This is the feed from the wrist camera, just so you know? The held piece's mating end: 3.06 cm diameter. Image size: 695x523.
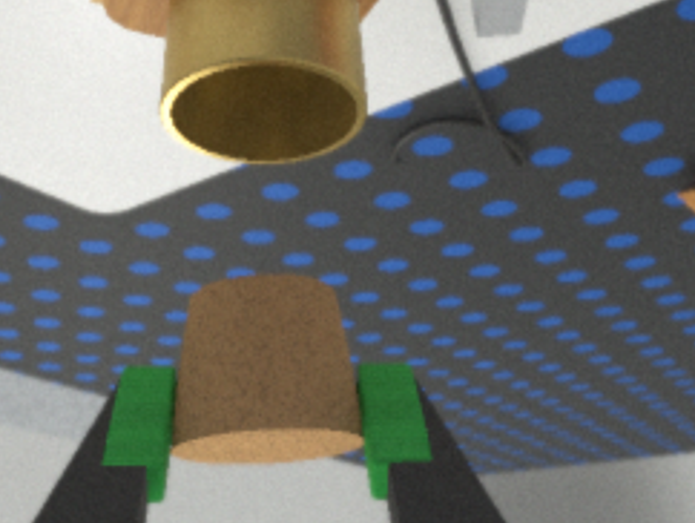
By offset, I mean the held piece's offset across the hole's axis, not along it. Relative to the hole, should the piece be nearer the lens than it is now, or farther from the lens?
Nearer

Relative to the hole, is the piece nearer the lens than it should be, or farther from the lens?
Farther

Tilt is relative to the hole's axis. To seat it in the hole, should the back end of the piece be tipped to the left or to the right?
left
